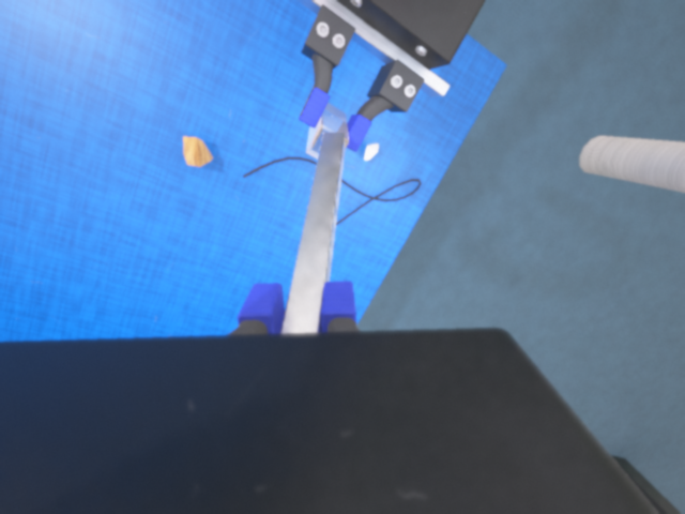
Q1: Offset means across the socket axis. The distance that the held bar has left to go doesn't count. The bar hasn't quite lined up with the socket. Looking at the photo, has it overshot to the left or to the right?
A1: It has overshot to the right.
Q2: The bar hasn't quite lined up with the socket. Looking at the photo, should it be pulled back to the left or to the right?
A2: It should be pulled back to the left.
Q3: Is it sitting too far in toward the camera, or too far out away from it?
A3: Too far in toward the camera
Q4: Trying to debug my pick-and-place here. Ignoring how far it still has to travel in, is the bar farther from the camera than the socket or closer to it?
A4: Closer
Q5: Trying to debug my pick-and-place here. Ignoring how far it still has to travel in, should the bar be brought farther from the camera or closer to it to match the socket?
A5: Farther
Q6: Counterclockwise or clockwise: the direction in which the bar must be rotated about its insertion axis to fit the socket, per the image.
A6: clockwise
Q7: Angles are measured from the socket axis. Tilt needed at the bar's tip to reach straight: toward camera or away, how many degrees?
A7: Away, 9°
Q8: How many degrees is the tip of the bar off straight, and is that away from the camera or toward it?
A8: 9°, toward the camera
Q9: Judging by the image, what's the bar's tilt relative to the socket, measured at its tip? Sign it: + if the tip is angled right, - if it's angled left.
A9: 5°
